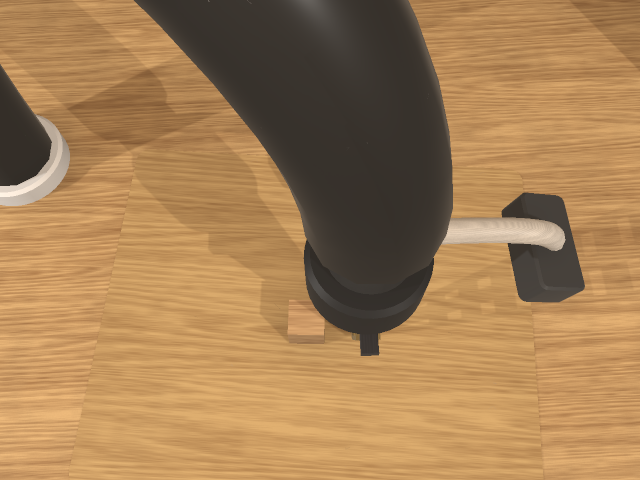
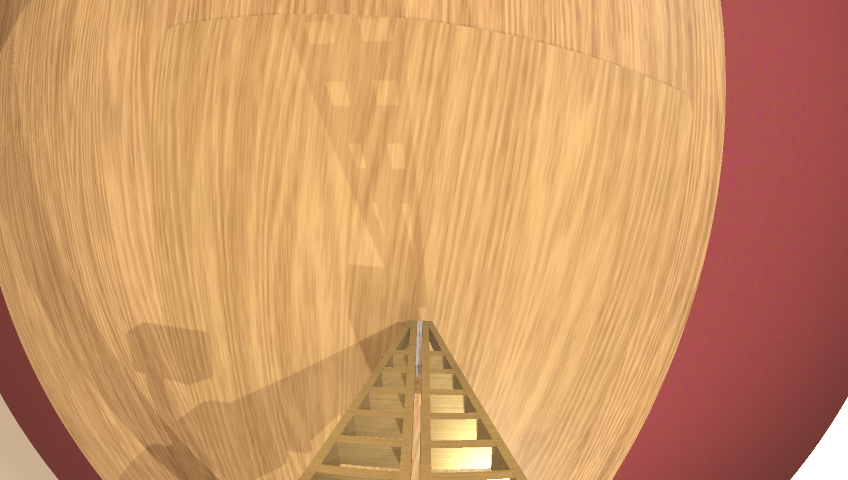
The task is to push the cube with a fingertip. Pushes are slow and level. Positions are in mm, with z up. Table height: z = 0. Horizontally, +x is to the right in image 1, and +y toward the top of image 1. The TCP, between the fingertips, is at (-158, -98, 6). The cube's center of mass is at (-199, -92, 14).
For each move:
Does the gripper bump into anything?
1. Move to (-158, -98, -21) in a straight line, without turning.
Yes
